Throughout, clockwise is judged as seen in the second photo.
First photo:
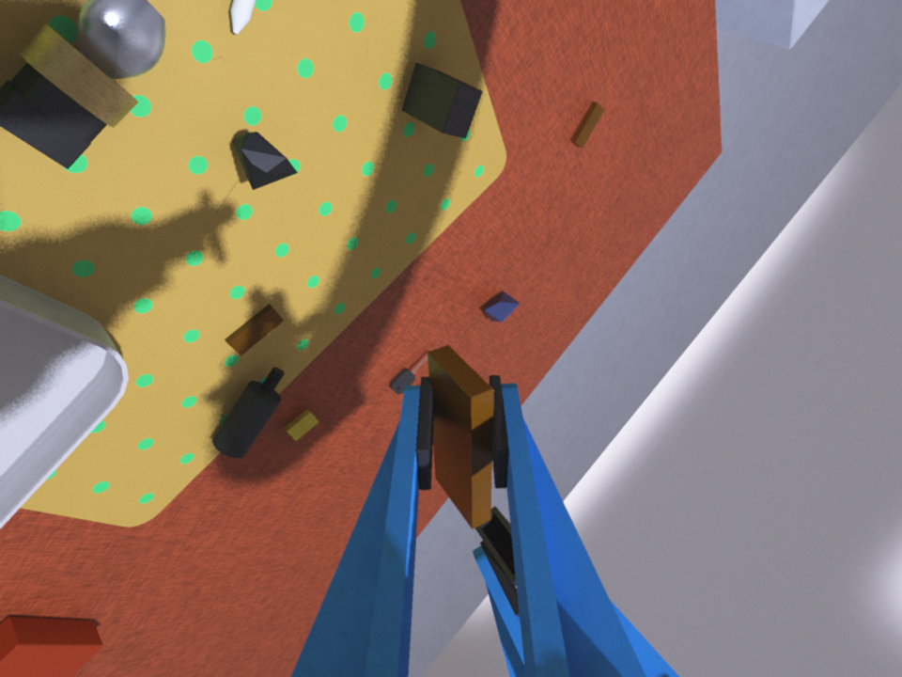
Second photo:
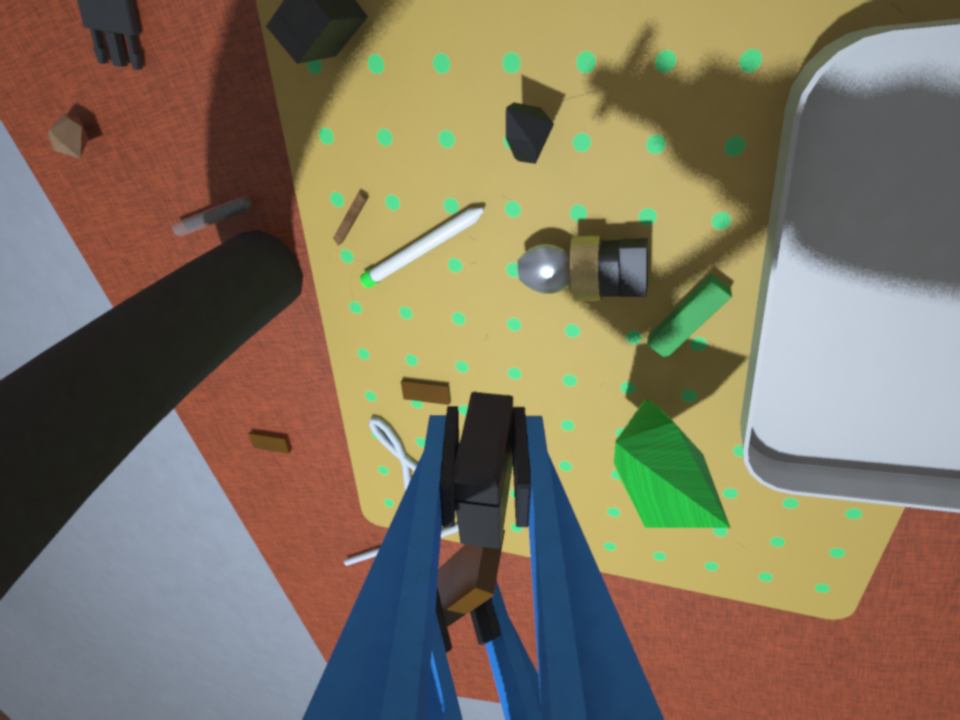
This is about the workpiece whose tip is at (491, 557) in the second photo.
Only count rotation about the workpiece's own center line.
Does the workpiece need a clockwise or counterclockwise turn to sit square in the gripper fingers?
counterclockwise
